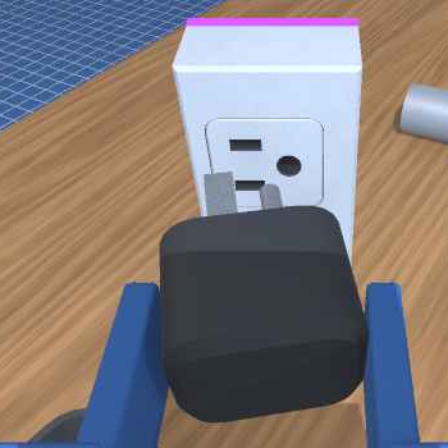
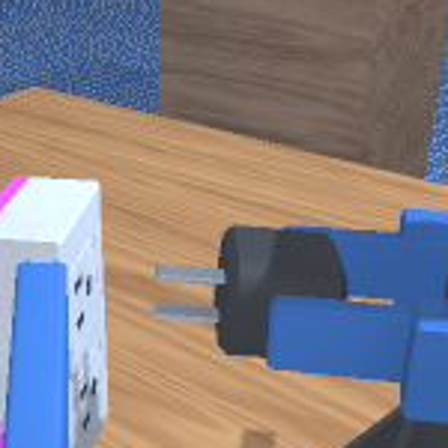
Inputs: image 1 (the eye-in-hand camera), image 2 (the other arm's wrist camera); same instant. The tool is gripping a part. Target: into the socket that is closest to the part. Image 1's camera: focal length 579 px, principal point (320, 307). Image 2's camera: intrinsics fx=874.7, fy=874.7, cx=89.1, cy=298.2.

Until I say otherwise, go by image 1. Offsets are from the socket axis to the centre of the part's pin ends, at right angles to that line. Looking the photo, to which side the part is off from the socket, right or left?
Left
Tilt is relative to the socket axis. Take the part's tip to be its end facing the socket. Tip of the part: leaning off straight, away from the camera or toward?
Toward
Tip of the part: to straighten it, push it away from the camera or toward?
Away
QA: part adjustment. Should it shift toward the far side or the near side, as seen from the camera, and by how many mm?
Far side, 7.6 mm
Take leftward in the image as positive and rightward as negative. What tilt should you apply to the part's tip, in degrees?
-11°
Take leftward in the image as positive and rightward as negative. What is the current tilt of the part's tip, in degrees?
11°
